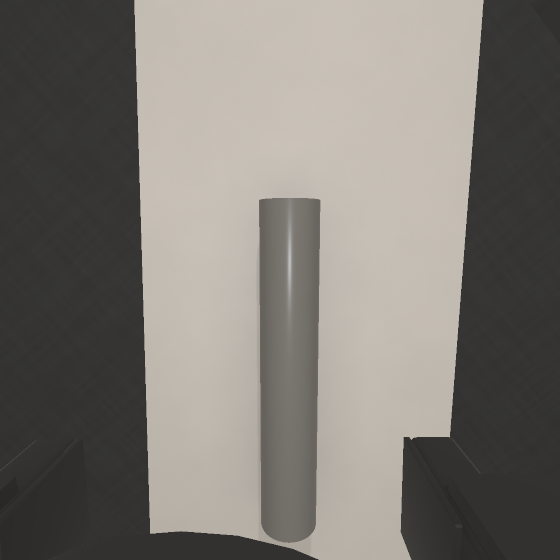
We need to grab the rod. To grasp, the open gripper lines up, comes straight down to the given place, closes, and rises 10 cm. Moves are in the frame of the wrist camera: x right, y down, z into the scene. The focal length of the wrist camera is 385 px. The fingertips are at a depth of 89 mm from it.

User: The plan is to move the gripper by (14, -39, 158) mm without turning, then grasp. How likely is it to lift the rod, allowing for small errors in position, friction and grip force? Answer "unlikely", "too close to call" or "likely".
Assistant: likely

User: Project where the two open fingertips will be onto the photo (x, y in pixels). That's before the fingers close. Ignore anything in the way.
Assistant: (232, 294) and (345, 293)

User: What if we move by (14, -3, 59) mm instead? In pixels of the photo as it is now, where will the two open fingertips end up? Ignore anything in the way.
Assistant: (199, 397) and (388, 395)

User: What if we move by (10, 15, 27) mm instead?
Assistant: (164, 488) and (406, 487)
